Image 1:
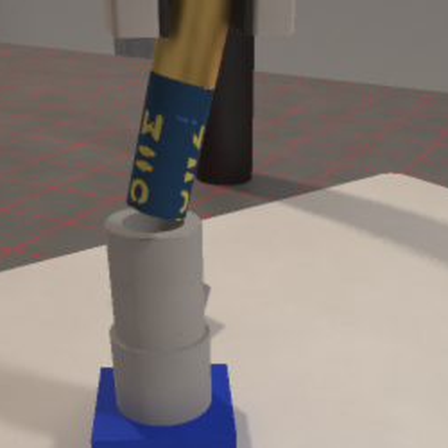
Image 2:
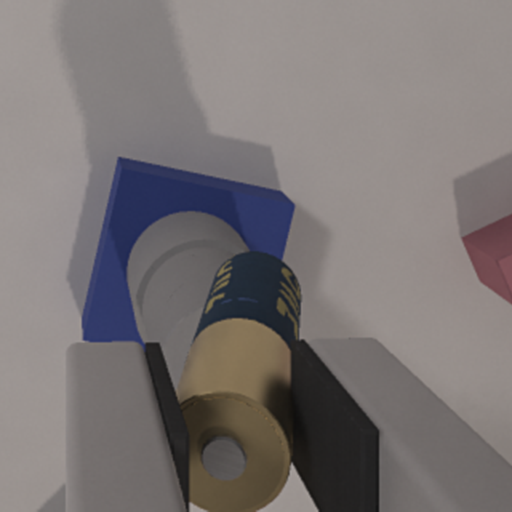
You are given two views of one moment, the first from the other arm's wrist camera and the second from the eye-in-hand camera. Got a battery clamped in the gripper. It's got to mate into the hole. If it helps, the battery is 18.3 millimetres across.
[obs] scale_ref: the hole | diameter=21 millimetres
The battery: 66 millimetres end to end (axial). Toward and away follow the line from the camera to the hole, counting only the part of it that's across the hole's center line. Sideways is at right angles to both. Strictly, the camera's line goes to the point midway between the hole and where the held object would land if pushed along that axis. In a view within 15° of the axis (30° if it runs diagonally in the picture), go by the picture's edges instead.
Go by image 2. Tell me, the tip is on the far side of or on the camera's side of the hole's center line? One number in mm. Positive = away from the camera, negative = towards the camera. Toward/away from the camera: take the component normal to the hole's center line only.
-17.2
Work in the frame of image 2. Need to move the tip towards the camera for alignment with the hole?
no
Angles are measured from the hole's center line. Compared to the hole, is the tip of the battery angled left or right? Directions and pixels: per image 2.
Right.
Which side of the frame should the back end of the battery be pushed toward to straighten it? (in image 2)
Right
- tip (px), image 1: (156, 210)
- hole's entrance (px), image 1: (153, 221)
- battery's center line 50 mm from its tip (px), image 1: (192, 30)
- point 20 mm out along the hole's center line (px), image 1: (149, 160)
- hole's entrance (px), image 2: (231, 371)
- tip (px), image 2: (256, 294)
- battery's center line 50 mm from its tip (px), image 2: (234, 405)
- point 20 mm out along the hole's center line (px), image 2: (249, 412)
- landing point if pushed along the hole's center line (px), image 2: (246, 277)
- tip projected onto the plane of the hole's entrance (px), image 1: (158, 244)
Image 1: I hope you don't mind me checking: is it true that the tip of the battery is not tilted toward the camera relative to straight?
No
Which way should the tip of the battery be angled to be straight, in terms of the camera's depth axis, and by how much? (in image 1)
Away from the camera, 4.4°
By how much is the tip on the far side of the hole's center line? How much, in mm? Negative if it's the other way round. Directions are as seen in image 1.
-21.0
